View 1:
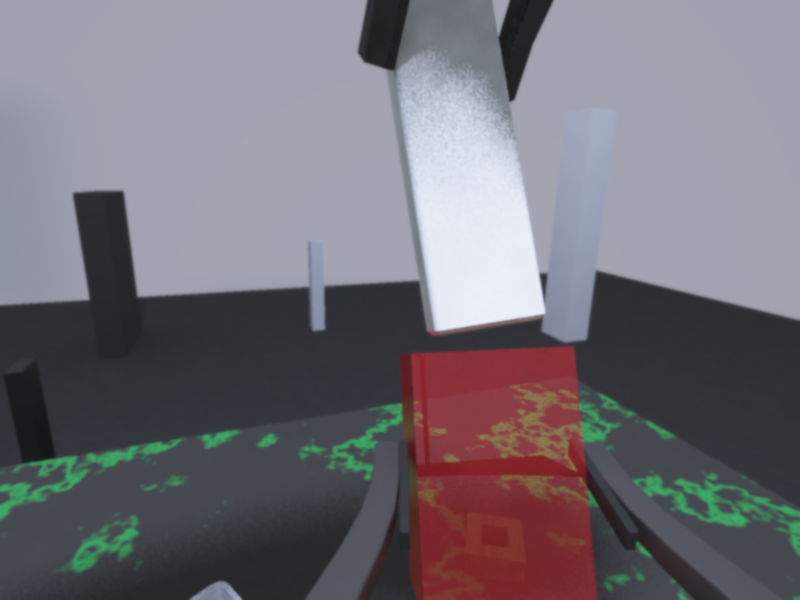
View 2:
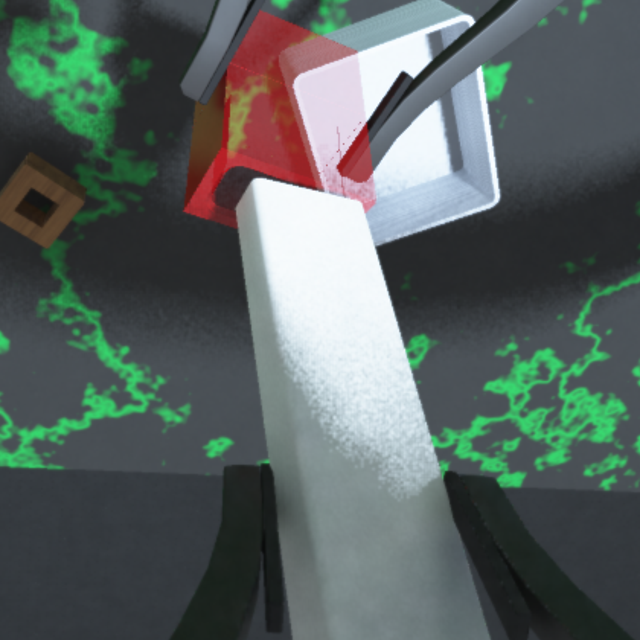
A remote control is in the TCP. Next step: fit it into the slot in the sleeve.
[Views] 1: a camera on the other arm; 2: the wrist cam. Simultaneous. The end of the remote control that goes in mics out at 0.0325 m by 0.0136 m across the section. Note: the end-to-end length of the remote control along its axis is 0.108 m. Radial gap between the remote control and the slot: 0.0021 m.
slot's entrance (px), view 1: (479, 350)
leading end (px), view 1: (485, 326)
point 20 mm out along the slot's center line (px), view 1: (475, 287)
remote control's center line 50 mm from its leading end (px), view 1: (458, 158)
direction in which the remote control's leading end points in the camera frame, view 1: [0.15, 0.99, -0.04]
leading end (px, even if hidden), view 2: (298, 203)
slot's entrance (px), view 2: (278, 206)
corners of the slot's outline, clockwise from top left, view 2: (231, 166), (350, 207), (319, 242), (206, 206)
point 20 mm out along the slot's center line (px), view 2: (278, 263)
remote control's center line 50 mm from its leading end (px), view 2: (334, 369)
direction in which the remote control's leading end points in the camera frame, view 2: [-0.09, -0.77, 0.63]
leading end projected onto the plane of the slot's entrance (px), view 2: (298, 185)
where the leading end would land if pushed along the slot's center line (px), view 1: (487, 350)

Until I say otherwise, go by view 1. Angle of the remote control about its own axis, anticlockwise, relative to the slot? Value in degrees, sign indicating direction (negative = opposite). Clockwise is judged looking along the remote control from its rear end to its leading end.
1

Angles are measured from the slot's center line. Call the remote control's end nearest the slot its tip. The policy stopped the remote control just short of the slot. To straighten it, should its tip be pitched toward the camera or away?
Its tip should be pitched toward the camera.

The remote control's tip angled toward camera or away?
away

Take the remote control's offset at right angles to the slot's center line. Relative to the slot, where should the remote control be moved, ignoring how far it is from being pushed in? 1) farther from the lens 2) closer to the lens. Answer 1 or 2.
1

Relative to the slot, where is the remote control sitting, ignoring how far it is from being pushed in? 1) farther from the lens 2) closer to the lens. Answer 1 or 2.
2

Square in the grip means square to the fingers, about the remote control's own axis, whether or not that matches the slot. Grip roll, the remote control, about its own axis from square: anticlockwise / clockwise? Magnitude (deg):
clockwise, 21°

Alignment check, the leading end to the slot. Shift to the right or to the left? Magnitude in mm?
left, 2.2 mm

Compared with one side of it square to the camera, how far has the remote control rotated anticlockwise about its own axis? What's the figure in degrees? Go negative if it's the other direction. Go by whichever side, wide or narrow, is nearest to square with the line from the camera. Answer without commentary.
19

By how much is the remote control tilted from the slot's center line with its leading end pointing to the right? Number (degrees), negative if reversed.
5

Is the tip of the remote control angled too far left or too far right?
Too far right

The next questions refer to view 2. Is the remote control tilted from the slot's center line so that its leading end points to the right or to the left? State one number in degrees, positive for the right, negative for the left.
-8

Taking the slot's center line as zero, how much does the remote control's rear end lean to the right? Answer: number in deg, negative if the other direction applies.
8
